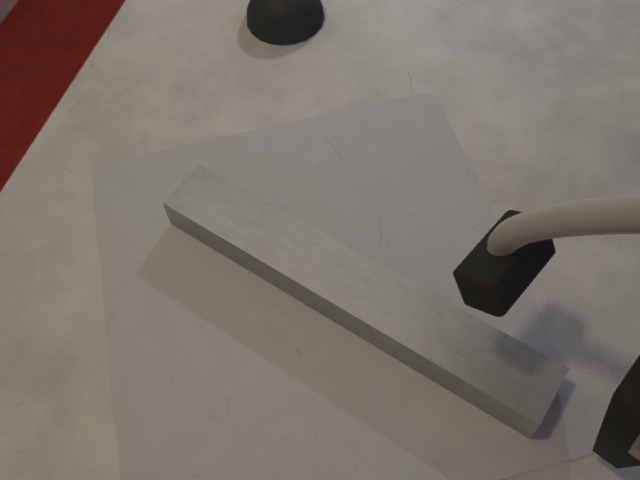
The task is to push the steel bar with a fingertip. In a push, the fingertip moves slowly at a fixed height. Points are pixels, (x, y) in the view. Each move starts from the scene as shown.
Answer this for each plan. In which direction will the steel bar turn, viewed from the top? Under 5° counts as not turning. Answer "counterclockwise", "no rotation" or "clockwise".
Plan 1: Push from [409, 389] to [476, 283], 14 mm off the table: counterclockwise
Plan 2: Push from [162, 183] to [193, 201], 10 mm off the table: no rotation
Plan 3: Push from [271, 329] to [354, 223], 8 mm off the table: clockwise
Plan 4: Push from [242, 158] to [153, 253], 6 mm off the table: counterclockwise
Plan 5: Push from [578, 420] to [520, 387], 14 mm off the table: no rotation
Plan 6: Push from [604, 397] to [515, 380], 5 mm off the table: no rotation
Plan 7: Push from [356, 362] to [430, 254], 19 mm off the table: counterclockwise
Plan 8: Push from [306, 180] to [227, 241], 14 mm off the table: counterclockwise
